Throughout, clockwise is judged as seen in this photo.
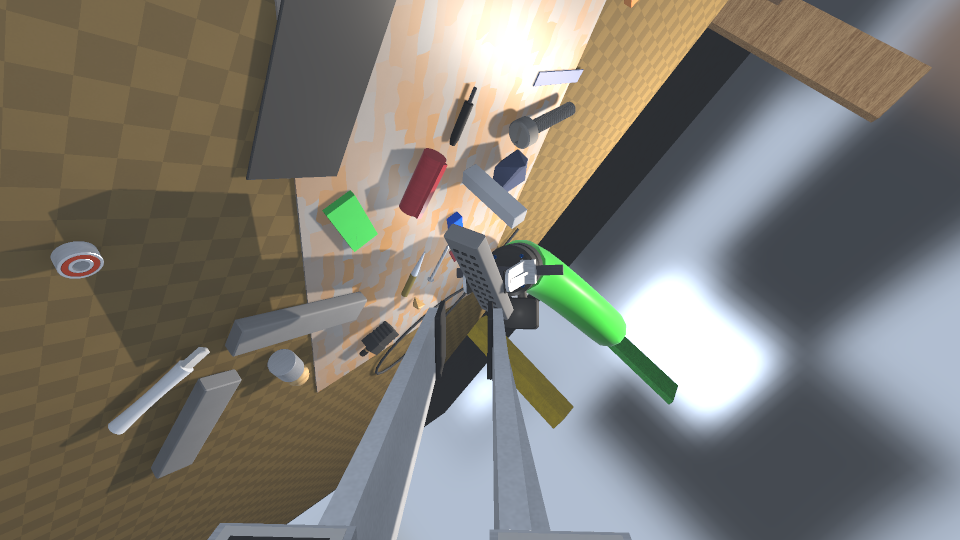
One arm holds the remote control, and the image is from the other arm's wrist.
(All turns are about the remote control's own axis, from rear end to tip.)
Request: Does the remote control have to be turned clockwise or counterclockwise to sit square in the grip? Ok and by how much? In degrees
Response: 25.5° counterclockwise

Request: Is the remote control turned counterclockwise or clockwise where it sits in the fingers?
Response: clockwise
